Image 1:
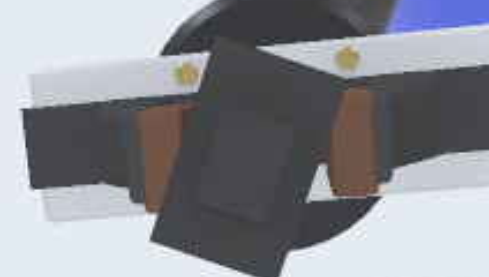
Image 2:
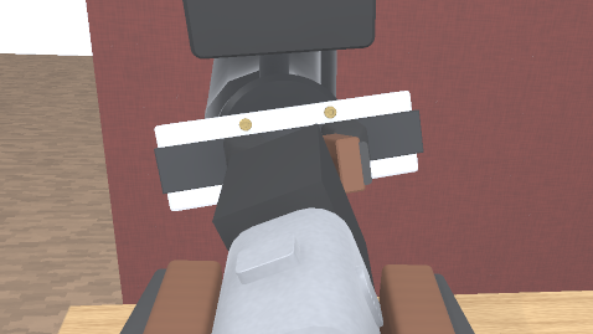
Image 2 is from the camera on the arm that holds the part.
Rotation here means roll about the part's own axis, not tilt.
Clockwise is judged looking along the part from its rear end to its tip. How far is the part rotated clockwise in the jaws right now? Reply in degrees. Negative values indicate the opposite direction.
-24
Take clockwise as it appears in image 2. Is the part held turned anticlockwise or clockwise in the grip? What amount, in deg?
24° anticlockwise
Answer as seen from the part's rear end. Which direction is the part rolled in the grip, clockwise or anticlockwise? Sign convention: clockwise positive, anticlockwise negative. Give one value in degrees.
-24
